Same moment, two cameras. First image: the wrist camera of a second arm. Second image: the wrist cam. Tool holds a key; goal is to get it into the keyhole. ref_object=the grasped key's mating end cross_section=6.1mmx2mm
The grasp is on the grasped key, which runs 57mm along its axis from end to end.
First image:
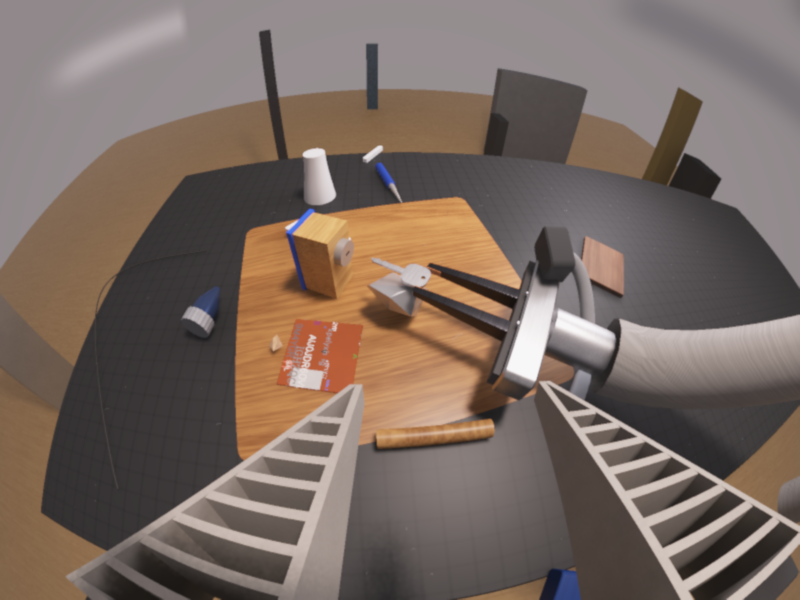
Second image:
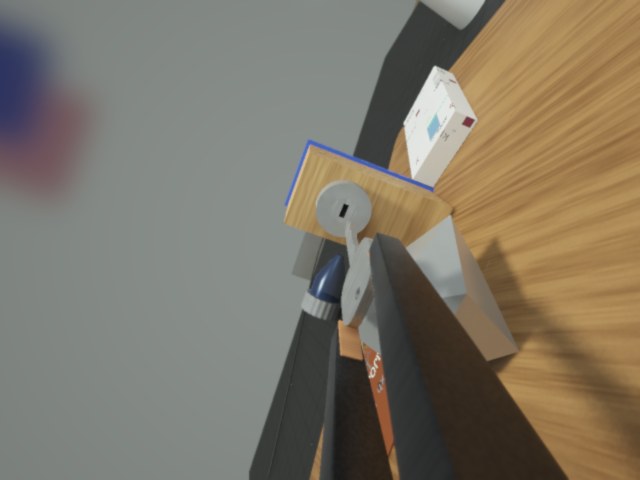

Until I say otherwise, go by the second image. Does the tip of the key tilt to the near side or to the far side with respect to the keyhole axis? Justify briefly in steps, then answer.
Tip at [349, 223]
50 mm back along its center line: [361, 290]
If it were straight, that would be at [365, 276]
The difference has a component of 12.1 px to the far side
At about 3.15 px/mm, that's 12.1 / 3.15 = 3.8 mm
Its tail end leans asin(3.8 / 50) = 4° that way, so its tip points to the near side
Answer: near side
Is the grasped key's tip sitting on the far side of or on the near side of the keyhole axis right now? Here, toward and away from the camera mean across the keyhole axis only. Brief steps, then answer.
The second image: tip at [349, 223], keyhole at [343, 210]
The first image: tip at [371, 258], keyhole at [347, 253]
Let g be the gap along the axis, d the offset away from the second image's camera, and s the offset to the right in the second image
s ≈ 0.8 mm
In the second image it looks 5.4 mm out along the axis: 0.28 g + 0.96 d - 0.01 s = 5.4
In the first image it looks 23.2 mm out along the axis: 0.91 g - 0.04 d + 0.4 s = 23.2
Solving: g = 25.1 mm, d = -1.7 mm
Answer: near side
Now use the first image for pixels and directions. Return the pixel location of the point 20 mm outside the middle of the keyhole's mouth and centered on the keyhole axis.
[366, 258]
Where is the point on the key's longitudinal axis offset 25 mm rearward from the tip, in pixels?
[395, 268]
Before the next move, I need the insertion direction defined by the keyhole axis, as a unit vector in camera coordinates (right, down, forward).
[-0.93, -0.31, 0.22]
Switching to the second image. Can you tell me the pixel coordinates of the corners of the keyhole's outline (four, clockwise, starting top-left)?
[343, 203], [349, 205], [343, 218], [338, 216]
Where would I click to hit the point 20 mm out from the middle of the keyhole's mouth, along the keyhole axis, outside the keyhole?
[347, 223]
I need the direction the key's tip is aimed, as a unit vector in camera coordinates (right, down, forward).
[0.00, -0.42, 0.91]
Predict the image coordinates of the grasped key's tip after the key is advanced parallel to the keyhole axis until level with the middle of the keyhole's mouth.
[344, 207]
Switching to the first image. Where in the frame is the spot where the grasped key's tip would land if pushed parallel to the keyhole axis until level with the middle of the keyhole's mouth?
[348, 251]
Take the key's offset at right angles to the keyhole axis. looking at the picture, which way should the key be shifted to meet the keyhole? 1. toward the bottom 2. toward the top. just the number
1
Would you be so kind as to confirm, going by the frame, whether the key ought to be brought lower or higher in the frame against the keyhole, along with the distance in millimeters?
Lower, 1.6 mm
